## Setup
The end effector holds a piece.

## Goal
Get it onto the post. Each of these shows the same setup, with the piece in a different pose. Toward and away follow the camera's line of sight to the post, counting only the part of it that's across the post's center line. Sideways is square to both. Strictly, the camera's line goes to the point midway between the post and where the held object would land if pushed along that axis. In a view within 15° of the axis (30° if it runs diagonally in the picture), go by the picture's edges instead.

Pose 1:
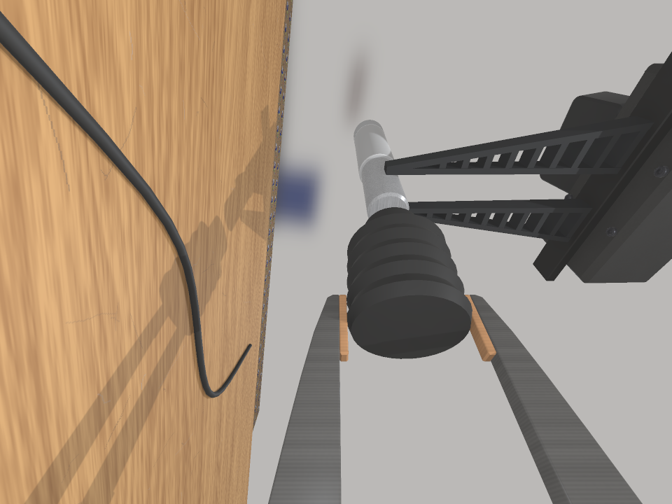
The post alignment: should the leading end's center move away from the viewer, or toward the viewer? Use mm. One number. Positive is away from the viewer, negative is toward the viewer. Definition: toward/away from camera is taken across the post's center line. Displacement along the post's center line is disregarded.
-2

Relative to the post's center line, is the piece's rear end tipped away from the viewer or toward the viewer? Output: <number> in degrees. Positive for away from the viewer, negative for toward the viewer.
1

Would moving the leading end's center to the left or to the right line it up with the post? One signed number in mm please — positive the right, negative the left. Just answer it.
1
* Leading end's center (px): (391, 230)

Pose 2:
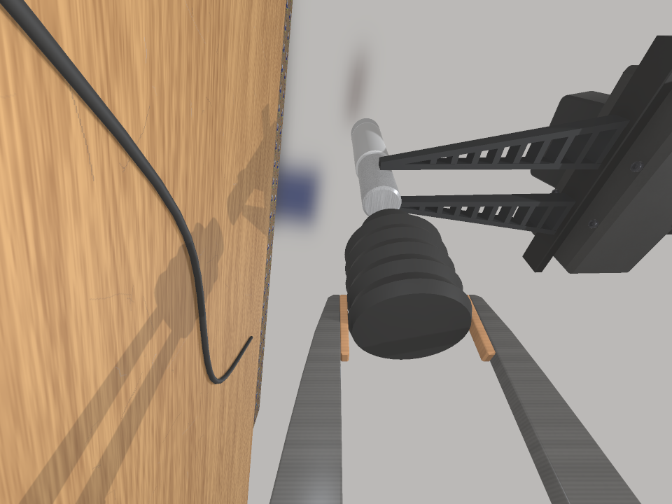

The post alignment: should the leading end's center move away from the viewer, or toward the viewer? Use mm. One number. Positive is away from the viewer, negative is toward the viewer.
-1

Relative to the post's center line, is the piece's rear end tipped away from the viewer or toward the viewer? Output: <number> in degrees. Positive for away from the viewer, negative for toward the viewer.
0

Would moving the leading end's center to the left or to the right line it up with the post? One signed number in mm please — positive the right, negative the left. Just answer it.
0
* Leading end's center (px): (387, 231)

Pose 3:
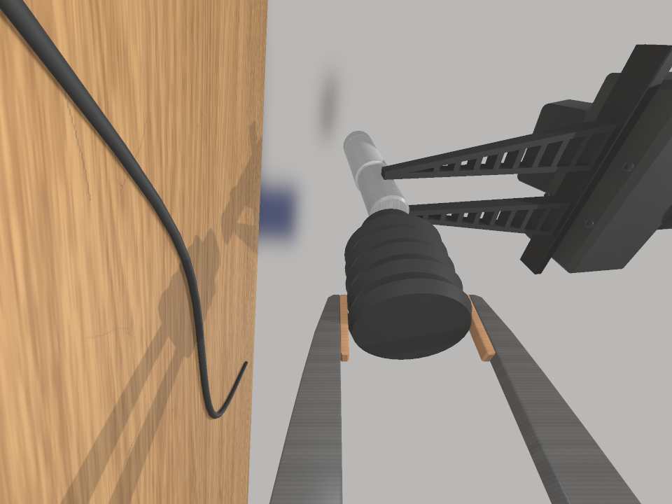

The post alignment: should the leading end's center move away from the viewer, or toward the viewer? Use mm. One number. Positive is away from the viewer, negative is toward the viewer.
2

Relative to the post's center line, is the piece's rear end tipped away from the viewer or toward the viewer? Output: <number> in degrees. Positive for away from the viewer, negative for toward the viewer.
0

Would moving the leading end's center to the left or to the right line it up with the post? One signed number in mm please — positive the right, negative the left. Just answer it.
4
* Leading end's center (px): (387, 231)
